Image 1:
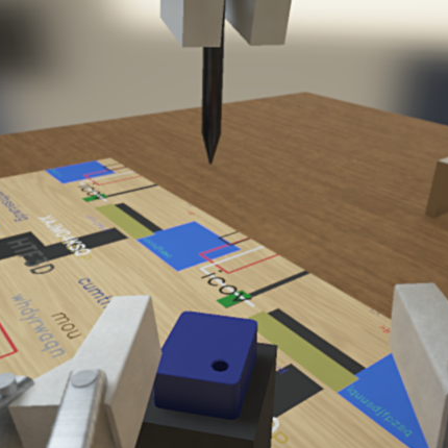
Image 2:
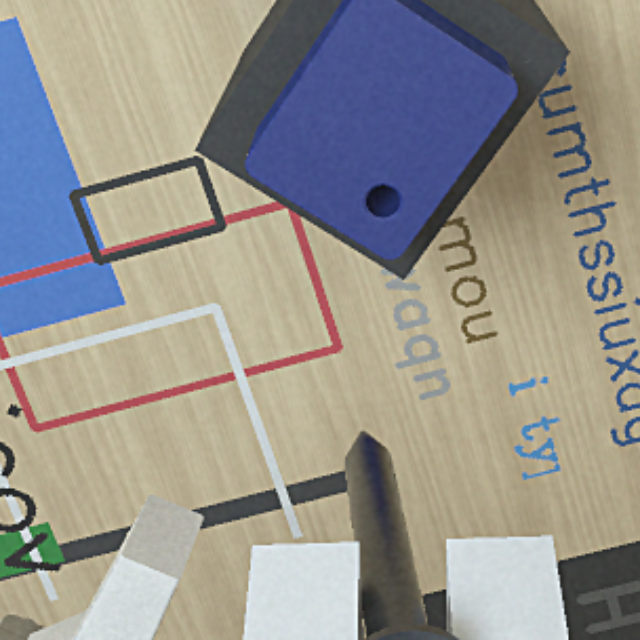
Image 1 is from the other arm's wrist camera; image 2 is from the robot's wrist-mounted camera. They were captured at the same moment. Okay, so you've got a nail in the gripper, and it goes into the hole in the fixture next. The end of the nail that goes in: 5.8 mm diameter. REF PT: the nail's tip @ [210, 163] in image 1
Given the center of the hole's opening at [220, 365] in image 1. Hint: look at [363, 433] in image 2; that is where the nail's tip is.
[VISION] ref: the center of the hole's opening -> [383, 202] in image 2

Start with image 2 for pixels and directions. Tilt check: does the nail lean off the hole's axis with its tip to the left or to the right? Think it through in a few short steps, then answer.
Tip at [363, 433]
30 mm back along its center line: [384, 557]
If it were straight, that would be at [359, 586]
The difference has a component of 25.2 px to the right
At about 9.79 px/mm, that's 25.2 / 9.79 = 2.6 mm
Its back end leans asin(2.6 / 30) = 5° that way, so its tip points to the left
Answer: left
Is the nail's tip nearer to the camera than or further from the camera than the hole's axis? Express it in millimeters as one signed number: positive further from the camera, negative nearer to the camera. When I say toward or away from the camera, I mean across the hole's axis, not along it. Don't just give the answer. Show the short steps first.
Image 2: tip at [363, 433], hole at [383, 202]
Image 1: tip at [210, 163], hole at [220, 365]
Let g be the gap along the axis, d the offset away from image 2's camera, and s the offset to the right in image 2
s ≈ -2.7 mm
In image 2 it looks 29.0 mm out along the axis: 0.34 g + 0.94 d + 0.02 s = 29.0
In image 1 it looks 59.7 mm out along the axis: 0.76 g - 0.62 d + 0.21 s = 59.7
Solving: g = 80.7 mm, d = 1.7 mm
Answer: +1.7
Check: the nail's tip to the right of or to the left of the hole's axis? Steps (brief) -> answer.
Tip at [363, 433], hole at [383, 202]
Gap along the axis ≈ 80.9 mm
Pushed straight in, it lands at [368, 211]
Its miss has a component of 14.4 px to the left
Scale that way ≈ 5.25 px/mm
Offset = 14.4 / 5.25 = 2.7 mm
Answer: left
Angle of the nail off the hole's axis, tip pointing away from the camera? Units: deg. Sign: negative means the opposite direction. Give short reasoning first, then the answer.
If it were straight, the nail would be seen about 31° from end-on
It's seen about 25° from end-on
Its back end leans 31 - 25 = 6° nearer to the camera, so its tip points further from the camera
Answer: +6
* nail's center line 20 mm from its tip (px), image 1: [212, 91]
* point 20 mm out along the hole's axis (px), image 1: [219, 323]
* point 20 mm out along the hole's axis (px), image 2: [383, 241]
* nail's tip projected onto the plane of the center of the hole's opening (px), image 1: [215, 369]
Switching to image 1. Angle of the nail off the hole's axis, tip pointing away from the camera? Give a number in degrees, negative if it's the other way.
-7
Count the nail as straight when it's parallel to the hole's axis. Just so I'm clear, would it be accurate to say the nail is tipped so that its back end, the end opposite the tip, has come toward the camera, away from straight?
No
